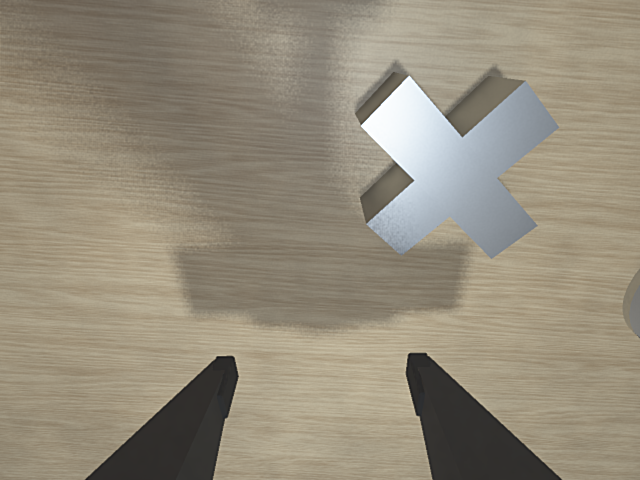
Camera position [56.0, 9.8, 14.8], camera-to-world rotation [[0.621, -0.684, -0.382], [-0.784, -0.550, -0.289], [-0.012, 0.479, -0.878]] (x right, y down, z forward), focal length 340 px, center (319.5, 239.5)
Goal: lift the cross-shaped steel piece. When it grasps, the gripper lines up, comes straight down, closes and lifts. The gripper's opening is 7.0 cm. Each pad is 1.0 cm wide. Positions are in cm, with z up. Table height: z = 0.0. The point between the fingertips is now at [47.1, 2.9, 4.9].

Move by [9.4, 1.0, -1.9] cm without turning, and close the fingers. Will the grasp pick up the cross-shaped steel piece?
No

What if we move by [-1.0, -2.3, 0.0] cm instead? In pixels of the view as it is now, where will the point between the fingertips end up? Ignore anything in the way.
[346, 399]

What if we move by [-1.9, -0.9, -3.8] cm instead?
[312, 336]

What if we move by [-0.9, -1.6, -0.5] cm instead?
[337, 382]

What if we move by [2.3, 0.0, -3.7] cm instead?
[351, 277]

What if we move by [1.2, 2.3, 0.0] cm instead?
[293, 321]

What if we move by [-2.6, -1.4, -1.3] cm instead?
[311, 384]

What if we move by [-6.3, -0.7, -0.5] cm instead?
[255, 430]

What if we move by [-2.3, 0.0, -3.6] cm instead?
[294, 334]
